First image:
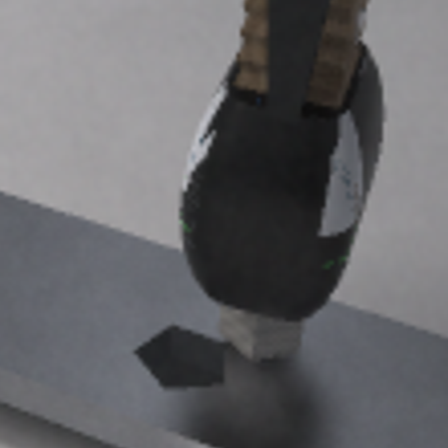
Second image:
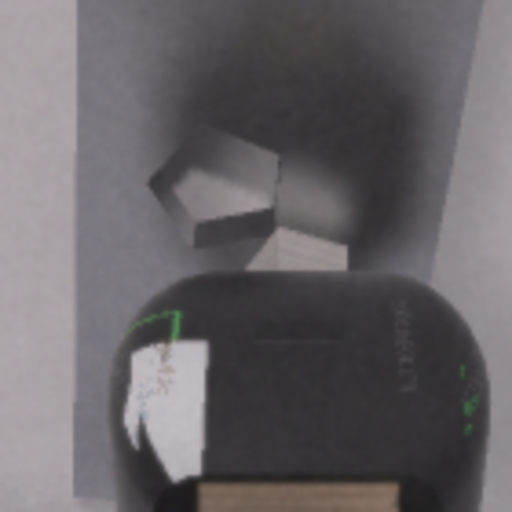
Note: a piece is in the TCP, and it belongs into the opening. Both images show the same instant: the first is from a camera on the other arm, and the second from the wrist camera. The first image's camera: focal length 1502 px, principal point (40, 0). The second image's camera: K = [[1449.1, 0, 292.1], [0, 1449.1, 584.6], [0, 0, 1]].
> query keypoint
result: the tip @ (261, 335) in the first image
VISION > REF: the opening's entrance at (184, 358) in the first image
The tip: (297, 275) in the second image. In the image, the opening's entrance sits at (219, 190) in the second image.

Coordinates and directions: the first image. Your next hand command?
Roll the piece 6 deg clockwise, as seen from its tail end. Shift the piece 12.4 mm left and 7.6 mm toward the camera. Then push it straight in.
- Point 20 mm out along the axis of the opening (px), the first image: (195, 264)
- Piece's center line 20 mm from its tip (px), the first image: (274, 241)
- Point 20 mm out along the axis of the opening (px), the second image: (212, 273)
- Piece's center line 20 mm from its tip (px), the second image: (297, 363)
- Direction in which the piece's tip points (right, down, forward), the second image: [0.00, -0.66, 0.75]
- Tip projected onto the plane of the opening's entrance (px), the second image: (297, 270)
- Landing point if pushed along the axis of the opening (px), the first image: (260, 340)

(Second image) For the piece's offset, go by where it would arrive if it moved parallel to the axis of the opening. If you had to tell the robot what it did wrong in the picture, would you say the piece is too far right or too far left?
I'd say it's too far right.

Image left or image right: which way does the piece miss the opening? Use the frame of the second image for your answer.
Image right
